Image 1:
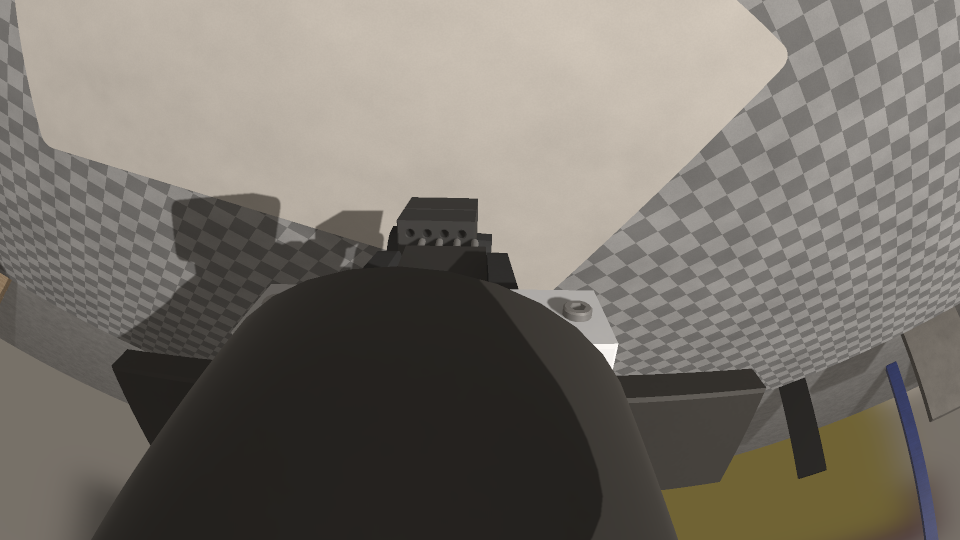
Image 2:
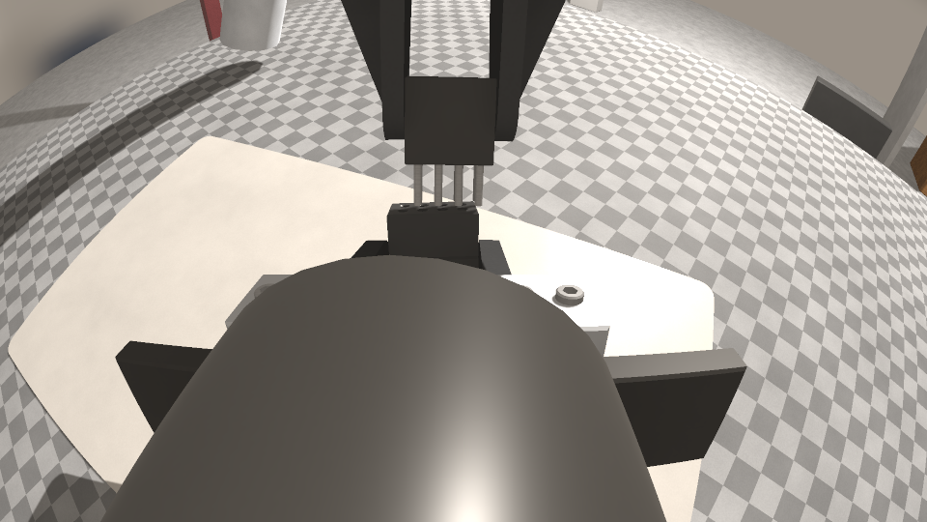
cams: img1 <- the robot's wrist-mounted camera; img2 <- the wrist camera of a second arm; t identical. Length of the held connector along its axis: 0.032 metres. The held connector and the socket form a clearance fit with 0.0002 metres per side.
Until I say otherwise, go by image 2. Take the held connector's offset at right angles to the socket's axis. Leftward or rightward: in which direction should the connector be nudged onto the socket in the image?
Leftward

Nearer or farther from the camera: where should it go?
farther

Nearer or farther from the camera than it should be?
nearer

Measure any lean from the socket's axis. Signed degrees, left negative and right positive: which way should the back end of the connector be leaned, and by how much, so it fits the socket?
-1.8°

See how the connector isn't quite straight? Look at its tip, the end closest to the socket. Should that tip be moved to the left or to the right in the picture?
Right
